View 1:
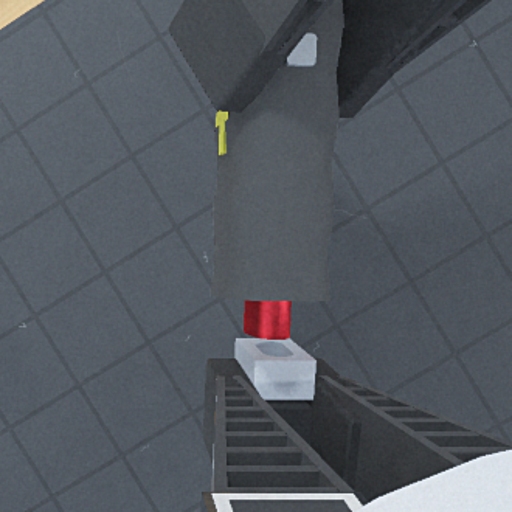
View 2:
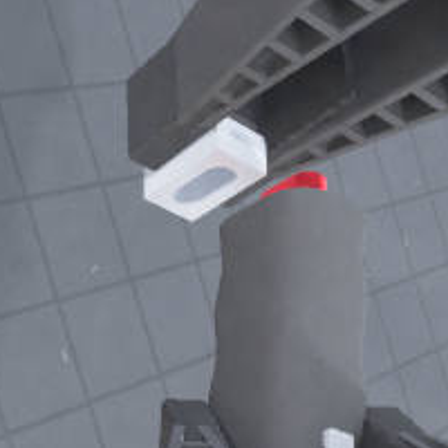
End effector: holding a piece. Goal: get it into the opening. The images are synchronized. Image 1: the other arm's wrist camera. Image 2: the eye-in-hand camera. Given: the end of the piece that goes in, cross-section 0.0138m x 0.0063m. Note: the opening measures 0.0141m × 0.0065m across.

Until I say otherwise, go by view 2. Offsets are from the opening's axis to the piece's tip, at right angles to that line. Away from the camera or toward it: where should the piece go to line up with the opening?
Away from it

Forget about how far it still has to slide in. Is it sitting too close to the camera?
Yes

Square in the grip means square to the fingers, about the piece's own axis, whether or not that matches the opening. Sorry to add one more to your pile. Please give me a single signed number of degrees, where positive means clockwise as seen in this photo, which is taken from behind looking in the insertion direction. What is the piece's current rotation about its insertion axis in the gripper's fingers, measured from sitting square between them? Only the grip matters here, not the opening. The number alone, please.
29

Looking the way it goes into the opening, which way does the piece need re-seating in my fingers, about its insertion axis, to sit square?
Counterclockwise

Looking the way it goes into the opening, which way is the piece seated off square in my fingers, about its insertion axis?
Clockwise

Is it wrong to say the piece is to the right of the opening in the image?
No

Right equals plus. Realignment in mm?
-16 mm

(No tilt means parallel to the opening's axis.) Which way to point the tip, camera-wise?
Away from the camera.

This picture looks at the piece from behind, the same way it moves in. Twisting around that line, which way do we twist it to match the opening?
Clockwise.

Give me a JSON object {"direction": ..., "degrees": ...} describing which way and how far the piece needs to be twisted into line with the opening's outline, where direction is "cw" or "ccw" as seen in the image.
{"direction": "cw", "degrees": 5}

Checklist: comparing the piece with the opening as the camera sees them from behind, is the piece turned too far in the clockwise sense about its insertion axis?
No

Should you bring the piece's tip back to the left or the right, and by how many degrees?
The left, 5°
